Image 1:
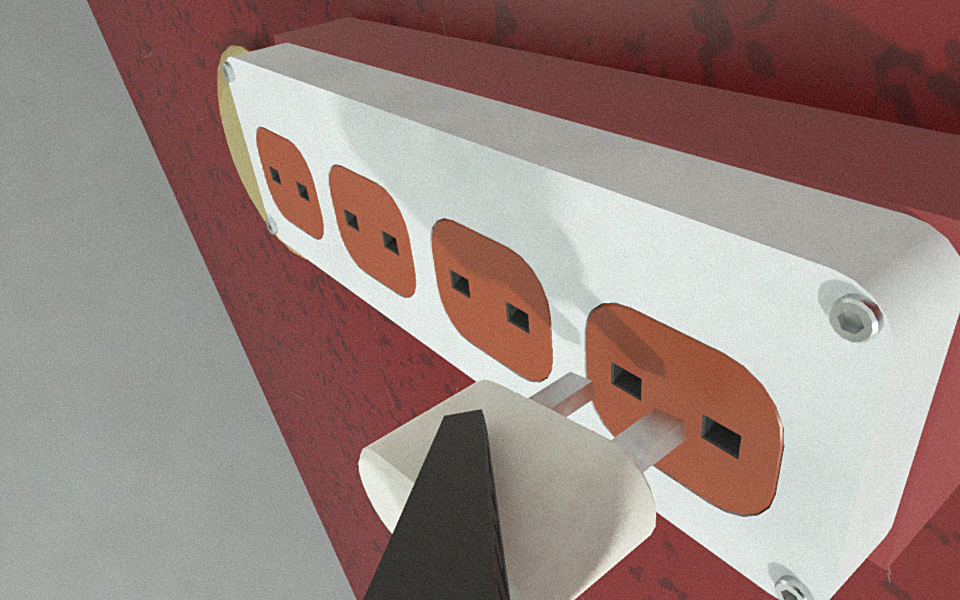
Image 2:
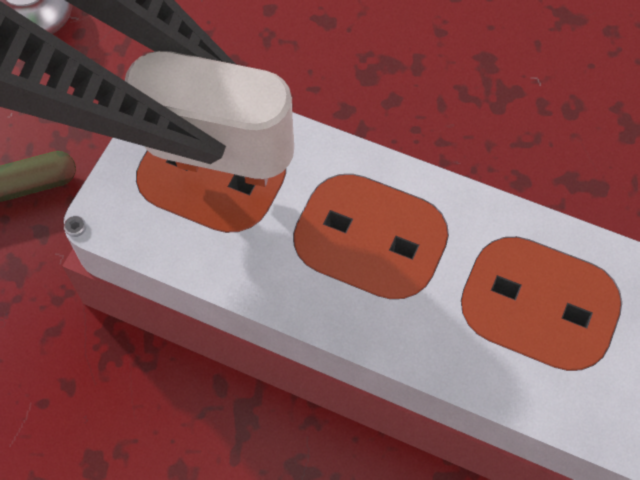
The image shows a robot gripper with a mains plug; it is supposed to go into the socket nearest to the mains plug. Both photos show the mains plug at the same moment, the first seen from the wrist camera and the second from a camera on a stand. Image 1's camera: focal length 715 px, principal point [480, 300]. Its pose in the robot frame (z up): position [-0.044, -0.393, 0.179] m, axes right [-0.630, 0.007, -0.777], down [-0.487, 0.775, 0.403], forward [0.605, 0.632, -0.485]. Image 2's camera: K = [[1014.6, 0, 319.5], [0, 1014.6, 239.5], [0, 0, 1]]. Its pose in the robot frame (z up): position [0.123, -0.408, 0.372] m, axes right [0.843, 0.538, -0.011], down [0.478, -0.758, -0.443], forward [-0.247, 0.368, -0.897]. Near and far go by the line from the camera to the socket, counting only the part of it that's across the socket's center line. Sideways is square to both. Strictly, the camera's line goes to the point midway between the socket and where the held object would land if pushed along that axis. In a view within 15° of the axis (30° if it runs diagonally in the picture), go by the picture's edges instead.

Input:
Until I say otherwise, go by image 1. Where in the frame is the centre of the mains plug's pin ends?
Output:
[625, 401]
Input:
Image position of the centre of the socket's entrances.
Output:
[670, 407]
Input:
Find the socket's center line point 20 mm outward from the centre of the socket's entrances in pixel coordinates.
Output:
[596, 461]
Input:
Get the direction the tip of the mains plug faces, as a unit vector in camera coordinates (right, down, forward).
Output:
[0.78, -0.40, 0.48]
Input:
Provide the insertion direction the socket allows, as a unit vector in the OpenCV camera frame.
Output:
[0.78, -0.40, 0.48]
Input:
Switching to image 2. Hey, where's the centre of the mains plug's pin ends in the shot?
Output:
[223, 172]
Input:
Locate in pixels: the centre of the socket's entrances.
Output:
[211, 171]
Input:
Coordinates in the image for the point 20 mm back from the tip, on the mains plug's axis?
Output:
[216, 138]
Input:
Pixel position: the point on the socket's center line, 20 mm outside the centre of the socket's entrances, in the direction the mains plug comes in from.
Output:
[204, 138]
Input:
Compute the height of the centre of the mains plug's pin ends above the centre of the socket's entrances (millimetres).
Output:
6.0
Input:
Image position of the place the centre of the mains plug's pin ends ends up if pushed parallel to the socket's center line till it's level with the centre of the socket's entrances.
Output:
[225, 182]
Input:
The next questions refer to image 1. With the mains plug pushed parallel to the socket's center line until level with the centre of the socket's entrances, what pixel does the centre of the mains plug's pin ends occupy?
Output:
[646, 386]
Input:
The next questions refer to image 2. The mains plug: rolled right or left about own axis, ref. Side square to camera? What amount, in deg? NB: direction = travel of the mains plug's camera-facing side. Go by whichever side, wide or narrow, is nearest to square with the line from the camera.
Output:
26° left
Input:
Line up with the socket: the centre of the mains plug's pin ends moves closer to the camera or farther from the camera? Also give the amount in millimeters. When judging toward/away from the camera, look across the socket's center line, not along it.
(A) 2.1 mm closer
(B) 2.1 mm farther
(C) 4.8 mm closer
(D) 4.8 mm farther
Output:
D
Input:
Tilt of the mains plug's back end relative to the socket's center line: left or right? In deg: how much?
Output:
0°
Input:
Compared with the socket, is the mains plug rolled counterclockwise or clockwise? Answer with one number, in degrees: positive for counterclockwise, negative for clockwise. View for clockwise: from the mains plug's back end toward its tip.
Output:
+10
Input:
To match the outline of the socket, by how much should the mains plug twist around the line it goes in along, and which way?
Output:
Clockwise, 10°.
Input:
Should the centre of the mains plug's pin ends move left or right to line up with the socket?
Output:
Left
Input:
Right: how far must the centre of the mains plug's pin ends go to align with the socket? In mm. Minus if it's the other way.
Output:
-3.6
